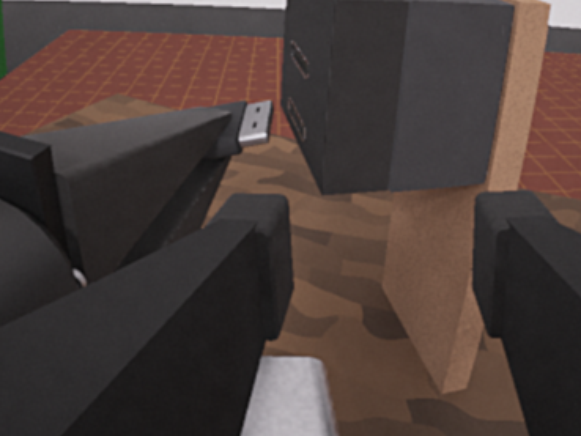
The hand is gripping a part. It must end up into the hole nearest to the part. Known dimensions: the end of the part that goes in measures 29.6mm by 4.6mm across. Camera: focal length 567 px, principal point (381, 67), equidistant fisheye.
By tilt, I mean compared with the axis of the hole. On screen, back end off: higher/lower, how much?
Lower, 9°

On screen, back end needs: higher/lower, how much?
Higher, 9°

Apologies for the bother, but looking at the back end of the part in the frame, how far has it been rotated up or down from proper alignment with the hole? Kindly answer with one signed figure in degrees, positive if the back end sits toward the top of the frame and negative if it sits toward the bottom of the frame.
-9°

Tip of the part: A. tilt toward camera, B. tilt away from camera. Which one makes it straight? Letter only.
B

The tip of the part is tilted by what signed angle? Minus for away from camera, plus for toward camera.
+18°
